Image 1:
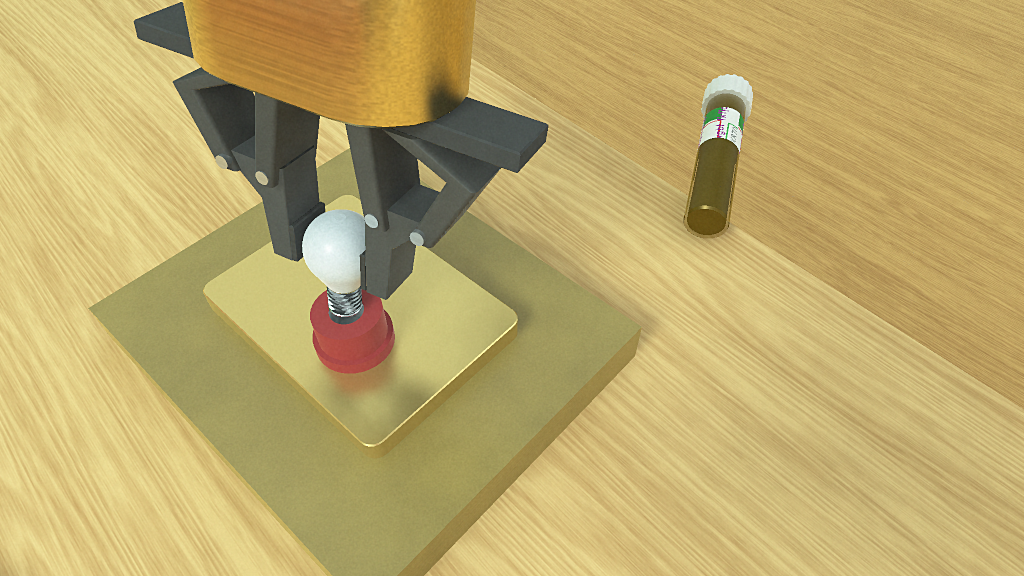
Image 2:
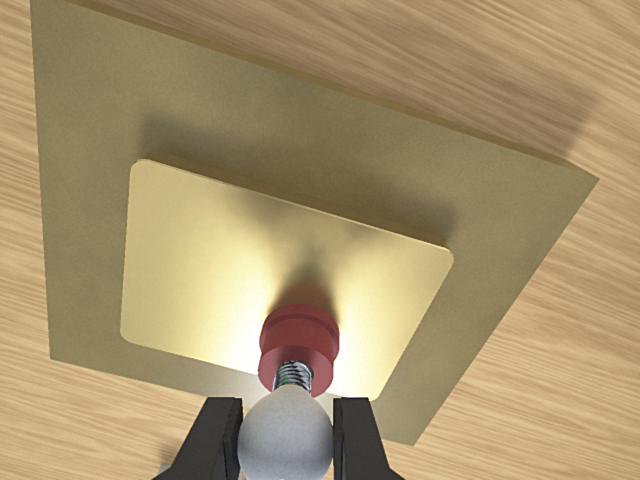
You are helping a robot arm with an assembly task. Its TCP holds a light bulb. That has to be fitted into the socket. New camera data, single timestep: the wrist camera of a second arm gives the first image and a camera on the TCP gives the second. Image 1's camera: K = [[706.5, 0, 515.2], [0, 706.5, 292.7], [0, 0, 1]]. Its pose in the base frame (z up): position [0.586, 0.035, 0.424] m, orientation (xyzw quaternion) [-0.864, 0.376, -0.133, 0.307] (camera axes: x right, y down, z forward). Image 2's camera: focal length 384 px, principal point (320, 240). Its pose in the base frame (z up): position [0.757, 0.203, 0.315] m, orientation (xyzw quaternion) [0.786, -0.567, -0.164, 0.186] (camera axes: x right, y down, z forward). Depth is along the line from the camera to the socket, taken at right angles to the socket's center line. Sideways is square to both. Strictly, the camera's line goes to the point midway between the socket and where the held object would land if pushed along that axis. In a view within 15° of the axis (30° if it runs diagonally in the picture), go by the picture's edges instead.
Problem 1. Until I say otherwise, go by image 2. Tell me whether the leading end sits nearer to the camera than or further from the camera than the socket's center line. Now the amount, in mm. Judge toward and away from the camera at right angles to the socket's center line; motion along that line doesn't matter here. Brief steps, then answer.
Image 2: leading end at (293, 375), socket at (295, 374)
Image 1: leading end at (345, 306), socket at (346, 310)
Let g be the gap along the axis, d the offset away from image 2's camera, and s the offset to the right in image 2
s ≈ -0.7 mm
In image 2 it looks 0.5 mm out along the axis: 0.75 g + 0.67 d = 0.5
In image 1 it looks 1.4 mm out along the axis: 0.64 g - 0.45 d - 0.62 s = 1.4
Solving: g = 1.1 mm, d = -0.5 mm
=> nearer, 0.5 mm

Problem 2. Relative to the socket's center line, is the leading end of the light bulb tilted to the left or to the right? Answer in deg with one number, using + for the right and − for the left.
-1

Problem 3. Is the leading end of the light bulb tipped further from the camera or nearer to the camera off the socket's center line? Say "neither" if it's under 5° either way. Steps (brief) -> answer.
If it were straight, the light bulb would be seen about 48° from end-on
It's seen about 37° from end-on
Its tail end leans 48 - 37 = 11° nearer to the camera, so its leading end points further from the camera
=> further
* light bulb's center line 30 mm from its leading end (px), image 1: (341, 240)
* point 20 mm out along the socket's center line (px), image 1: (335, 273)
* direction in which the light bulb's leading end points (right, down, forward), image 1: [-0.12, 0.73, 0.67]
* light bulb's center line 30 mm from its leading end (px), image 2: (285, 451)
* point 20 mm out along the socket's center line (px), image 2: (288, 428)
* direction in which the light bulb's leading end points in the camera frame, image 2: [0.00, -0.31, 0.95]
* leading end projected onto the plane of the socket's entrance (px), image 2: (293, 372)
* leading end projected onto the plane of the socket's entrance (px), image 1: (346, 308)

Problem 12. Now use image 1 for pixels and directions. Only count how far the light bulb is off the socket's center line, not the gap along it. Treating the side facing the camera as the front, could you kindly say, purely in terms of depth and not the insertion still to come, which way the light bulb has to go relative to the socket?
Toward the front

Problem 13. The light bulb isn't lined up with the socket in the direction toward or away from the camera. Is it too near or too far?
Too far
